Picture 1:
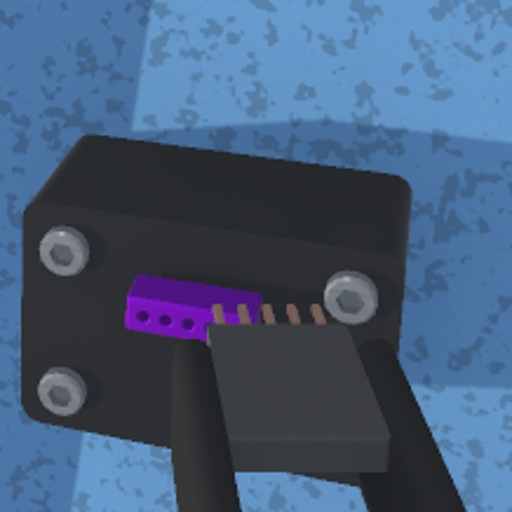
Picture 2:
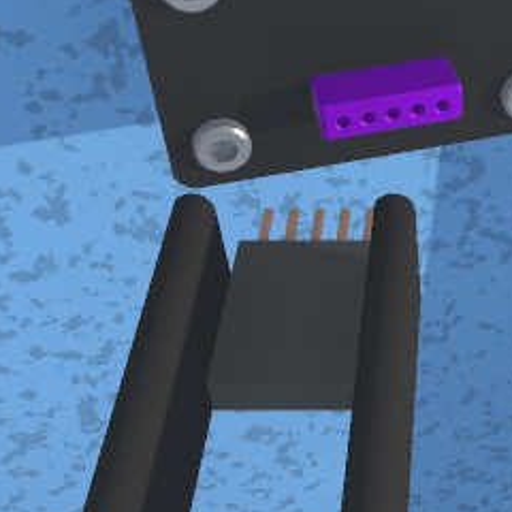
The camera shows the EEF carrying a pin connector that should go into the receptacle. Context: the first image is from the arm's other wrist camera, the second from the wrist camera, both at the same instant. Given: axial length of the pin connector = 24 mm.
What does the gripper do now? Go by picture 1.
Tilt the pin connector's rear end 16.2 deg left and 4.6 deg farther from the camera, pivoting on its tip. Move the pin connector 7.1 mm left and 8.5 mm farther from the camera. Then guide it straight in.
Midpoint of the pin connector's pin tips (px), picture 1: (266, 307)
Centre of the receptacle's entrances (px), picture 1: (188, 324)
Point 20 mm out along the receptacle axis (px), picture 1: (145, 433)
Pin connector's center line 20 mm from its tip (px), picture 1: (300, 427)
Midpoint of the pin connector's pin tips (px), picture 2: (320, 211)
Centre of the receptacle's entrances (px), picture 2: (393, 114)
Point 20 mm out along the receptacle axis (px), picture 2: (446, 246)
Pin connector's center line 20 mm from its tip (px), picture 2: (295, 364)
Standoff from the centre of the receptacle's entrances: 4.9 mm
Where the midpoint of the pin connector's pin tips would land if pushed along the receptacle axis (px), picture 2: (311, 180)
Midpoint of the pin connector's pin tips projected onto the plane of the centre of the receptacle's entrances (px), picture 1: (273, 284)
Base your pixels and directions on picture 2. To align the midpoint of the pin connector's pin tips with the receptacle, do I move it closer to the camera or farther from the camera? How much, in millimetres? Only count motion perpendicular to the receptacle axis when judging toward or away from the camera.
Closer, 4.7 mm
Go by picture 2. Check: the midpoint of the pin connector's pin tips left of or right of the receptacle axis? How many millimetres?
Left, 10.1 mm
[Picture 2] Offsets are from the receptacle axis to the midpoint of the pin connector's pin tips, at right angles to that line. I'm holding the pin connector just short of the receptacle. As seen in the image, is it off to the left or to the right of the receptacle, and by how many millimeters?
To the left, 10.1 mm
